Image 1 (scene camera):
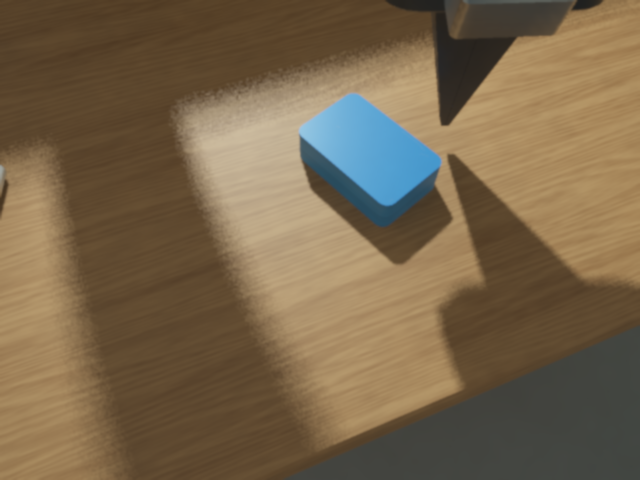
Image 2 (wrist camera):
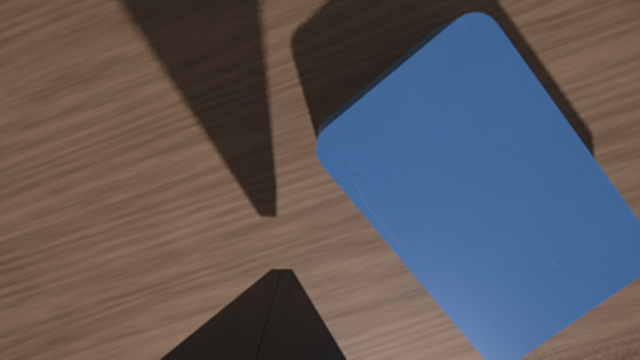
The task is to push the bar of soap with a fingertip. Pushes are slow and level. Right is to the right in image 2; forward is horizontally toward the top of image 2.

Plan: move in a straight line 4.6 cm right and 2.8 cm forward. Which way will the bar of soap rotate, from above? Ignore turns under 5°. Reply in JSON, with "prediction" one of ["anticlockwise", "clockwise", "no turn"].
{"prediction": "clockwise"}
